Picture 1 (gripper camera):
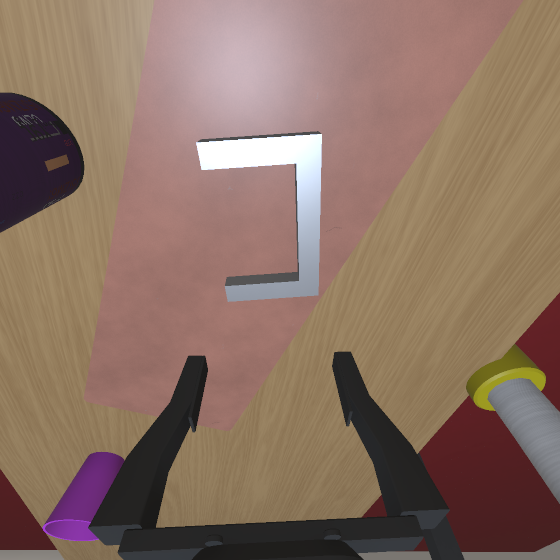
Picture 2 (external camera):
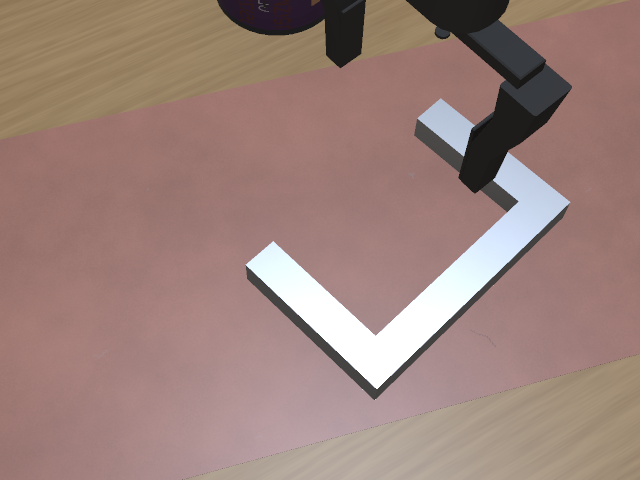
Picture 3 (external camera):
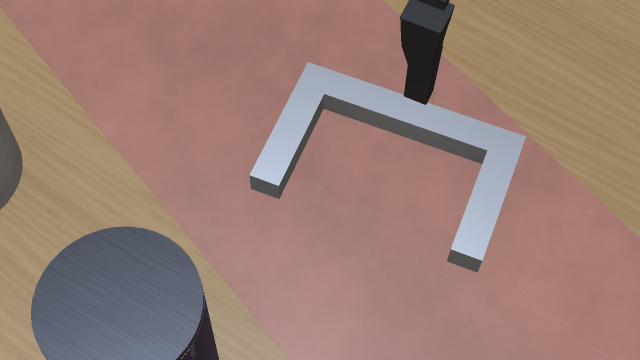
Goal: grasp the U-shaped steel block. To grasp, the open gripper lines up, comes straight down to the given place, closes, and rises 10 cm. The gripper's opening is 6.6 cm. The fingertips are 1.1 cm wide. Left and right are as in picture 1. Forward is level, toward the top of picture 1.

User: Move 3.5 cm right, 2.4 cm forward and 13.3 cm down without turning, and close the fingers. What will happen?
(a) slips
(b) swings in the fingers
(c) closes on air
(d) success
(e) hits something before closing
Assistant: d
